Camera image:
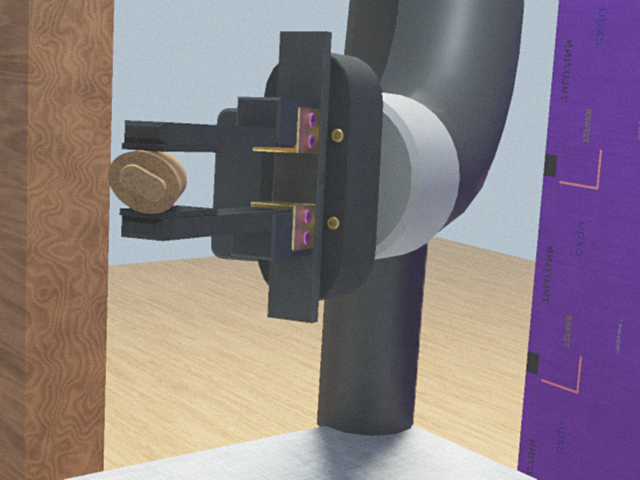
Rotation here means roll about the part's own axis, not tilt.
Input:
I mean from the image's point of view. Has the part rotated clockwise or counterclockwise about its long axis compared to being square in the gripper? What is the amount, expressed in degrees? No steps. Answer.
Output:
28 degrees clockwise
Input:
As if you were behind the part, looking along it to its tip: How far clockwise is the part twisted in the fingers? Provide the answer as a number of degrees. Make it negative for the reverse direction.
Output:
-28
